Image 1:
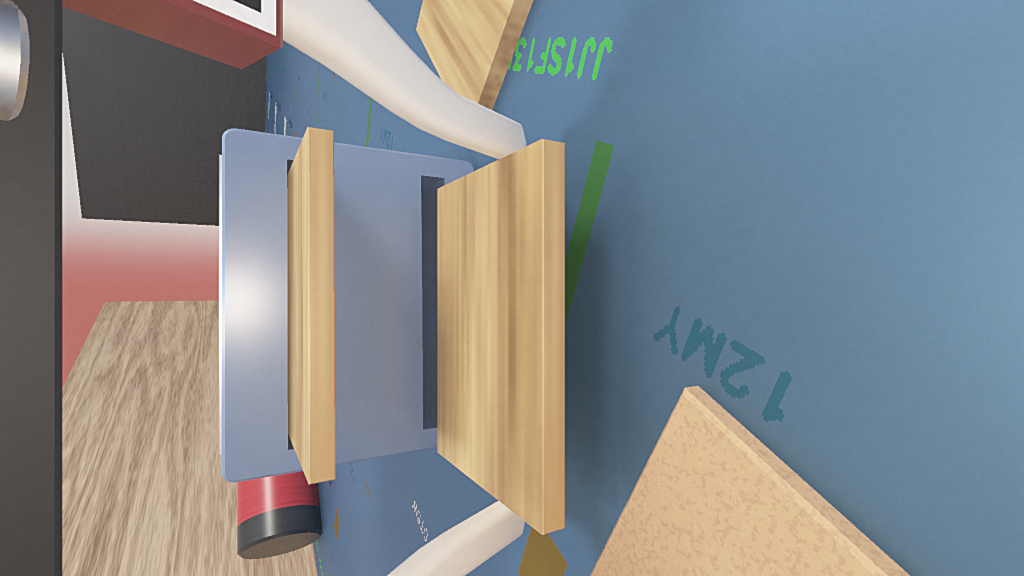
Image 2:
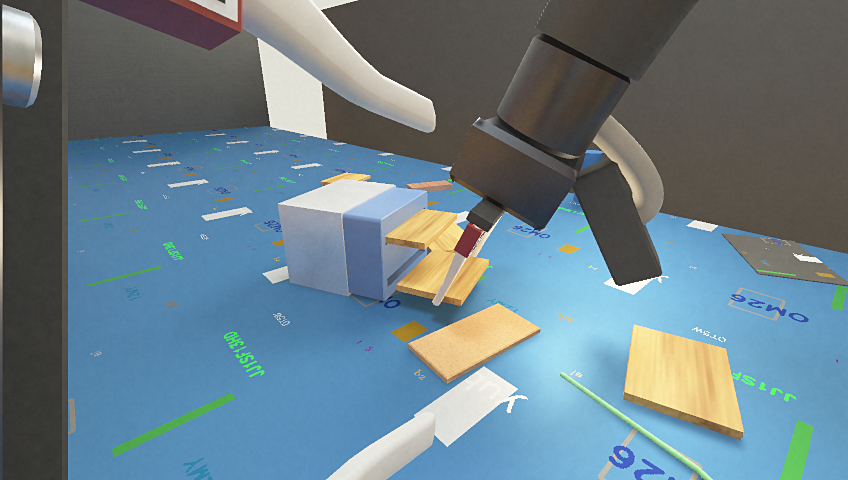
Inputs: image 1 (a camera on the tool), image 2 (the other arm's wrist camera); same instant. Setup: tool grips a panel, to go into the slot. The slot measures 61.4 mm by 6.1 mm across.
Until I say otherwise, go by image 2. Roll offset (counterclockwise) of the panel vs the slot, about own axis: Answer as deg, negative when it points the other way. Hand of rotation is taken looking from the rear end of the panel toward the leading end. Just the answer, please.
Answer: 0
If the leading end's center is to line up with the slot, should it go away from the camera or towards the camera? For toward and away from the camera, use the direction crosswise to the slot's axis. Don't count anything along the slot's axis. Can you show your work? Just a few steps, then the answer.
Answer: Image 2: leading end at [416, 267], slot at [407, 263]
Image 1: leading end at [446, 320], slot at [433, 301]
Let g be the gap along the axis, d the offset away from image 2's camera, and s the offset downward in image 2
s ≈ 1.7 mm
In image 2 it looks 6.5 mm out along the axis: 0.92 g + 0.39 d = 6.5
In image 1 it looks 4.2 mm across the axis (down is positive): -0.88 d + 0.47 s = 4.2
Solving: g = 8.7 mm, d = -3.9 mm
=> away
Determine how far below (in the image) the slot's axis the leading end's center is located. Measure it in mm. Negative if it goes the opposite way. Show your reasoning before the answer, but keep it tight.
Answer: Leading end at [416, 267], slot at [407, 263]
Gap along the axis ≈ 8.7 mm
Pushed straight in, it lands at [405, 265]
Its miss has a component of 2.4 px down in the image
Scale that way ≈ 1.43 px/mm
Offset = 2.4 / 1.43 = 1.7 mm
=> 1.7
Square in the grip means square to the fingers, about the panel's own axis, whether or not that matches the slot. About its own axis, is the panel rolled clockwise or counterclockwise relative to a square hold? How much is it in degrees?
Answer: 0°
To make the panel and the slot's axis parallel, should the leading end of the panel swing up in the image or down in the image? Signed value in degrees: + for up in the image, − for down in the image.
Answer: -1
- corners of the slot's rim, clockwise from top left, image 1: [420, 175], [444, 178], [446, 426], [422, 429]
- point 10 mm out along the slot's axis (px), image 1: [449, 301]
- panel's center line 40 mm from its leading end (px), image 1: [543, 334]
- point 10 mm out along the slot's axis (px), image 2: [420, 266]
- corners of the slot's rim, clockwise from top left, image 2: [387, 279], [424, 244], [424, 251], [387, 287]
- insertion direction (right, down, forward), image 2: [-0.92, -0.15, 0.36]
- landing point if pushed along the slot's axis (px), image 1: [432, 319]
